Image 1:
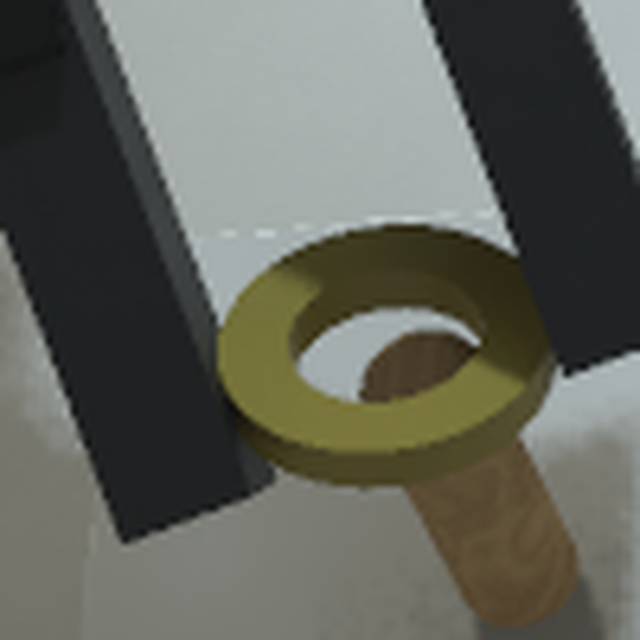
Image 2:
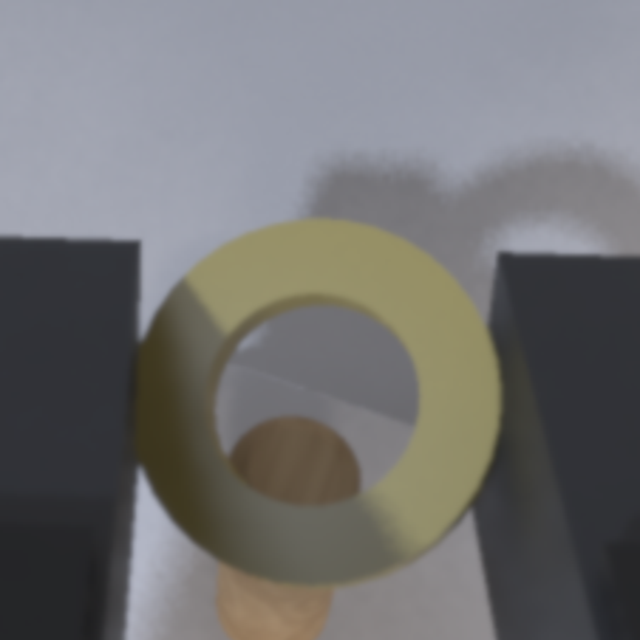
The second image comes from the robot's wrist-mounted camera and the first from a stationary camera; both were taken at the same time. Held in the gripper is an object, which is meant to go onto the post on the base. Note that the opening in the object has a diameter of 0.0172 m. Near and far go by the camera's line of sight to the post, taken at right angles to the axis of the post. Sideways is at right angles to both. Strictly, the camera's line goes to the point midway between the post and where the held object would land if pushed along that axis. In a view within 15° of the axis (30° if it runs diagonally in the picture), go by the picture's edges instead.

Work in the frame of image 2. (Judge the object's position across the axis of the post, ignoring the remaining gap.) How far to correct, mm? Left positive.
1.1 mm

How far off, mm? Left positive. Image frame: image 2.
-1.1 mm

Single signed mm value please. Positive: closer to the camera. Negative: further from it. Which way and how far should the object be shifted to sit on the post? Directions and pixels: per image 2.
3.4

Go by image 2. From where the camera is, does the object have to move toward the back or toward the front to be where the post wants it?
front

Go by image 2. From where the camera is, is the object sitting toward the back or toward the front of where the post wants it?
back

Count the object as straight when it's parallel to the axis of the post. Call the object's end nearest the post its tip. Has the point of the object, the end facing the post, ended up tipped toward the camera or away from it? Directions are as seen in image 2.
Away from it

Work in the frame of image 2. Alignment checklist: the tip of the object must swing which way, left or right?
left

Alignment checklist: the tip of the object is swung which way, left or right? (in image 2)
right

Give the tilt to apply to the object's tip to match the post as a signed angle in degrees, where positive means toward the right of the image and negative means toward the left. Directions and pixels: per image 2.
-9.5°
